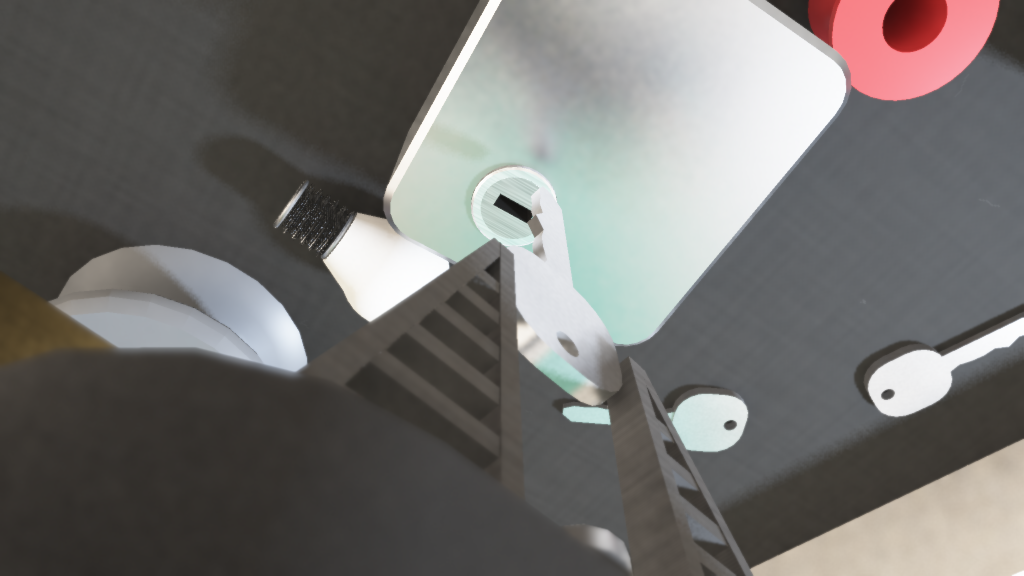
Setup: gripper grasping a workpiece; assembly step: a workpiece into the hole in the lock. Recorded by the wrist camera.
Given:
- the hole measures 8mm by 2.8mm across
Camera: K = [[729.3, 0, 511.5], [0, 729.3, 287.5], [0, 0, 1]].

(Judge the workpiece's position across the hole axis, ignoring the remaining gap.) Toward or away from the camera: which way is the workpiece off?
Toward the camera
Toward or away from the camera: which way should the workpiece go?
Away from the camera
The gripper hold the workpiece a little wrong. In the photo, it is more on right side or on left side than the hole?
Right side
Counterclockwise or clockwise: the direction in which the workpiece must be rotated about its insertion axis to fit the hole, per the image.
counterclockwise
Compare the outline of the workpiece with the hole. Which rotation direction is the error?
Clockwise
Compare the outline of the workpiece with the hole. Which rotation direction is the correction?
Counterclockwise
